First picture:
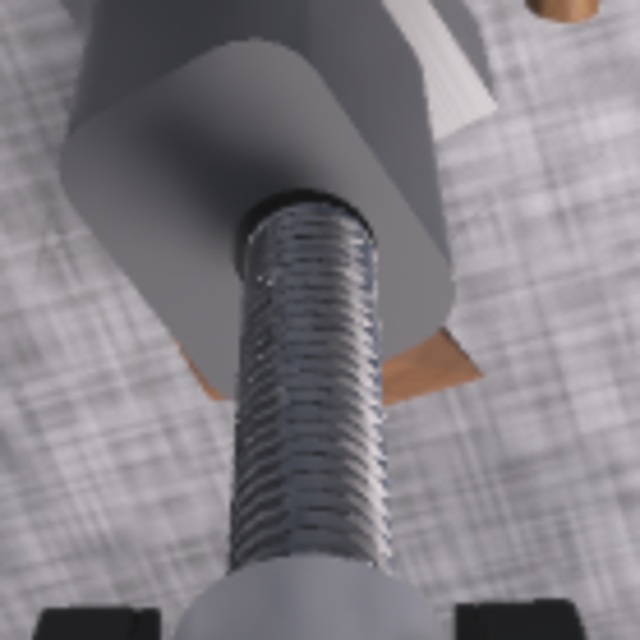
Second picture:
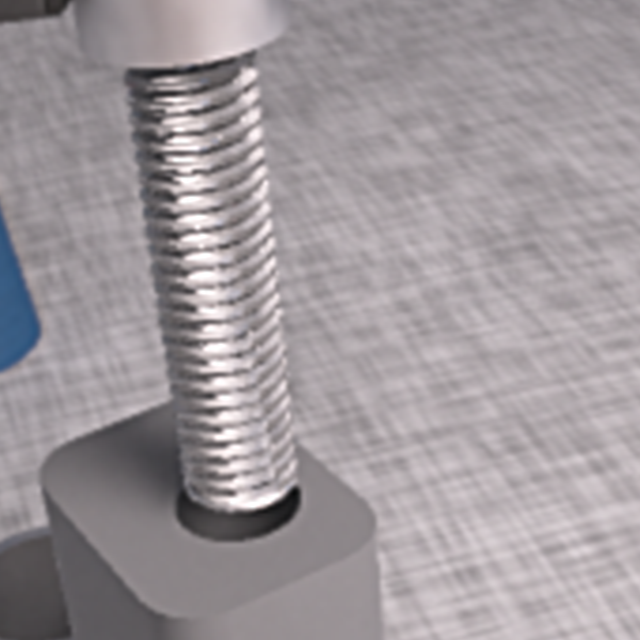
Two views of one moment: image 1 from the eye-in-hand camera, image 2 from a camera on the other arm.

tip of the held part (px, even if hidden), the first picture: [309, 256]
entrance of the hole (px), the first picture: [303, 251]
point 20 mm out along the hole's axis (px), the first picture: [305, 350]
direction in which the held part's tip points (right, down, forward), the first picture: [0.02, -0.40, 0.92]
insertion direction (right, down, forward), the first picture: [0.01, -0.40, 0.92]
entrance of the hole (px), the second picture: [238, 502]
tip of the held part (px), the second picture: [241, 479]
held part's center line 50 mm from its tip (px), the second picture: [198, 142]
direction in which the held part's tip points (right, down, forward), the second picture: [0.01, 0.74, 0.67]
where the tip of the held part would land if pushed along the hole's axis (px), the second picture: [243, 497]
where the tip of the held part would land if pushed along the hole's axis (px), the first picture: [309, 242]

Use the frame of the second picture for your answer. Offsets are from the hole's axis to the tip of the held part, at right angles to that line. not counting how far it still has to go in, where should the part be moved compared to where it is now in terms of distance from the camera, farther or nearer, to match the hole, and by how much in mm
nearer, 1.1 mm

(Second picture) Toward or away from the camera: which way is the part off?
Away from the camera

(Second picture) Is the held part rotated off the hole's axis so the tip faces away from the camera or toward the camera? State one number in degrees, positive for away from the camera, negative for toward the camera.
0

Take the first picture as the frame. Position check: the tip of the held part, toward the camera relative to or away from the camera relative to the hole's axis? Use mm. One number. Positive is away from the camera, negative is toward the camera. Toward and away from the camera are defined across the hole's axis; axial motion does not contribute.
-1.2

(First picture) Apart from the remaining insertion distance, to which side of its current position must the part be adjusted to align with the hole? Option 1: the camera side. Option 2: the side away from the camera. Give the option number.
2
